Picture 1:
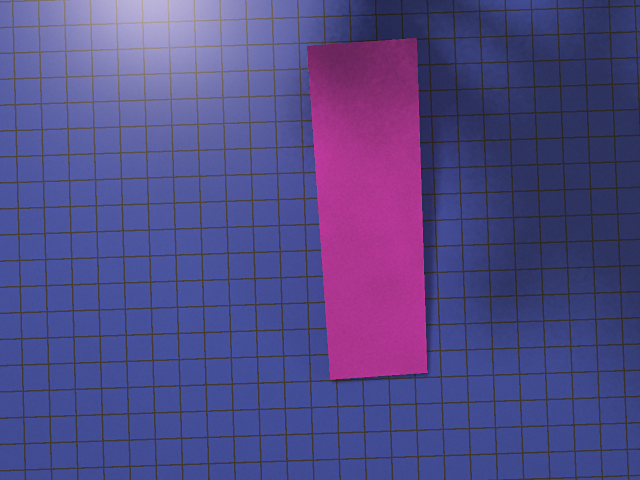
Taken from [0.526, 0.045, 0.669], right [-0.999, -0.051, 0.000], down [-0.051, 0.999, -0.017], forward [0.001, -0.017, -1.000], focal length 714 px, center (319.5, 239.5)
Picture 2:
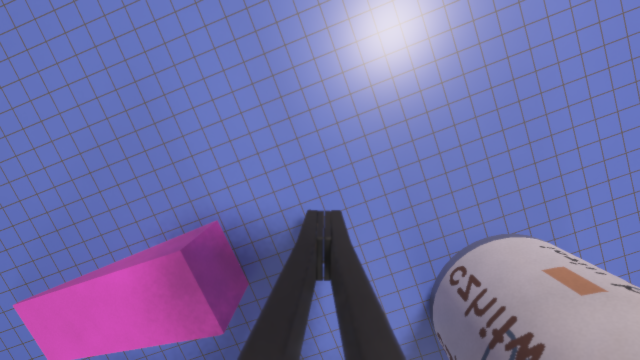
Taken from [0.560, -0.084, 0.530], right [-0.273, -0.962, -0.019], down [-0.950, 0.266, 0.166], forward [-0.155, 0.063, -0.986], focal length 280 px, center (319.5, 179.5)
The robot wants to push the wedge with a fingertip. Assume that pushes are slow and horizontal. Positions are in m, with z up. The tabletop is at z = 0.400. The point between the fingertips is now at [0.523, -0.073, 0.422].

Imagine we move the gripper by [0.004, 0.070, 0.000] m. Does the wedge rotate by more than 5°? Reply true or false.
true
